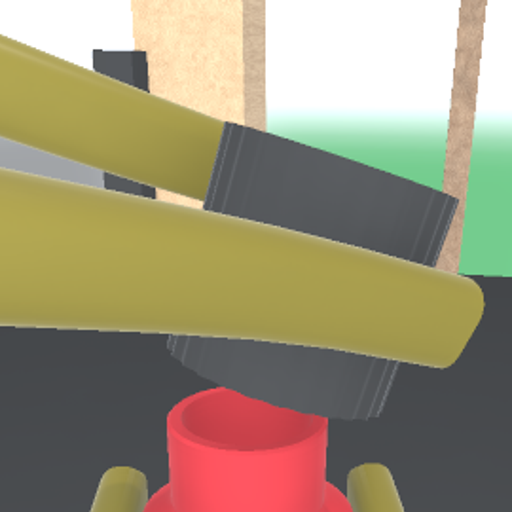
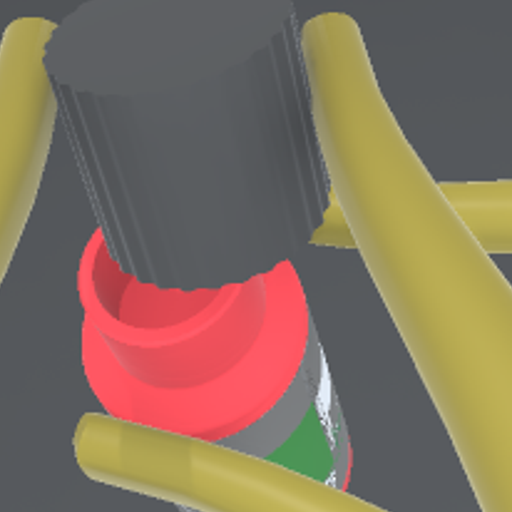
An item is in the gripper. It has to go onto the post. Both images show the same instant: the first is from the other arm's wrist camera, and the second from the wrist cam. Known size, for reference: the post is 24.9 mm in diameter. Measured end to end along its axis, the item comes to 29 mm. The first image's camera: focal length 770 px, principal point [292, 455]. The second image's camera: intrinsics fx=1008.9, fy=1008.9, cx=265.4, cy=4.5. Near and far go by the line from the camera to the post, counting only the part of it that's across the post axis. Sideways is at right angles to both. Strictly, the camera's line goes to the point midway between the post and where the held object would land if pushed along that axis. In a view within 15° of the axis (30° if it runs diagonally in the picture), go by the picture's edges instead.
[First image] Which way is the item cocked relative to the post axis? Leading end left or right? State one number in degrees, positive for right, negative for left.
-17
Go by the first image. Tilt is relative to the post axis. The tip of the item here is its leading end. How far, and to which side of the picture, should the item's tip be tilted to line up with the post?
17° to the right
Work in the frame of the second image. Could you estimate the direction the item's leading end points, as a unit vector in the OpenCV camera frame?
[0.19, 0.87, 0.46]
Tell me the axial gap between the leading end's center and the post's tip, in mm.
10.7 mm
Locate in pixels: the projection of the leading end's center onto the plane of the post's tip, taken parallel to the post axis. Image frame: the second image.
[233, 248]
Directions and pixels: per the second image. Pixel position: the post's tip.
[162, 260]
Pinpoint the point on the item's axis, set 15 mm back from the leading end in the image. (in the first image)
[309, 267]
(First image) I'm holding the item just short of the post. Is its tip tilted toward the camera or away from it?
Toward the camera.
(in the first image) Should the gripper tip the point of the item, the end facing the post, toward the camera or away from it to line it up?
Away from it
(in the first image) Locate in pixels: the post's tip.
[247, 415]
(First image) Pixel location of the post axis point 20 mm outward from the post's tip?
[246, 287]
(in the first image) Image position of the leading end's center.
[276, 374]
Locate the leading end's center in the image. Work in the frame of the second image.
[217, 207]
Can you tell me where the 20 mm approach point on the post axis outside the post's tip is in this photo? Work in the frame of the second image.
[122, 182]
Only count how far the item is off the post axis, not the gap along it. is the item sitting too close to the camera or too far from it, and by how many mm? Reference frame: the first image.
too close to the camera, 9.4 mm
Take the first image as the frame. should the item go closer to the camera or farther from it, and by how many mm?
farther from the camera, 9.4 mm
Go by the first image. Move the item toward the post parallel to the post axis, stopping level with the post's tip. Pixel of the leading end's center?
[275, 443]
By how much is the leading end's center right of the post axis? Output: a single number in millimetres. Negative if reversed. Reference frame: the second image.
9.8
